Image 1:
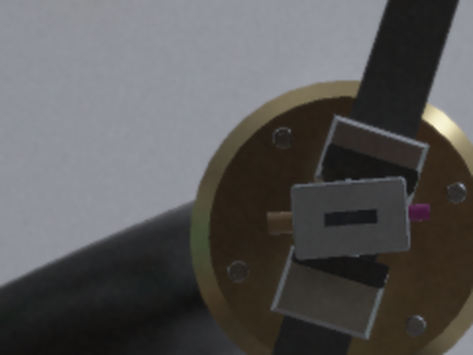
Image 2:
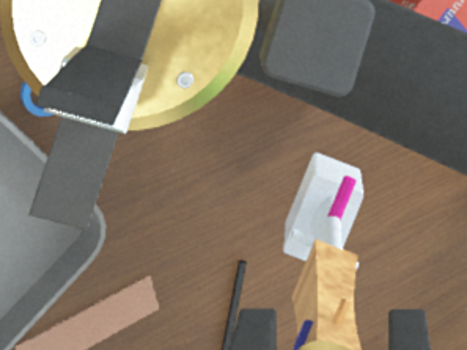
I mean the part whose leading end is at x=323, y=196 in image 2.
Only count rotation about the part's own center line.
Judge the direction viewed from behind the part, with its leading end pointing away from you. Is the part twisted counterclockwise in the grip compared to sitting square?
No

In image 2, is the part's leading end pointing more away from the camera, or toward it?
Away
